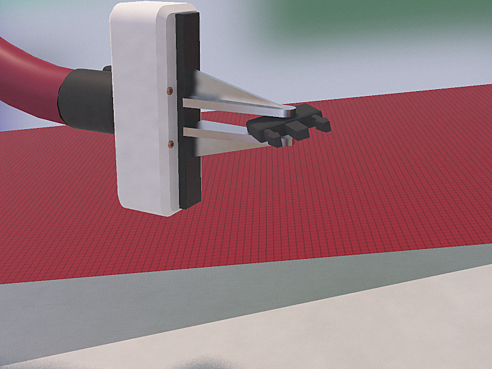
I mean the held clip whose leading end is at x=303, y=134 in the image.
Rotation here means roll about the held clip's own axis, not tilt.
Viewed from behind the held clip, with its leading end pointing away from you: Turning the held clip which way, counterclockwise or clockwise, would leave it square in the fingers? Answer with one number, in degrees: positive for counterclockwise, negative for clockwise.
13

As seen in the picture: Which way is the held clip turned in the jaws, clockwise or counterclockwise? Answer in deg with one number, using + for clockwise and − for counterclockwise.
-13

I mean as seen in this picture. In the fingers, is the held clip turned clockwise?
no
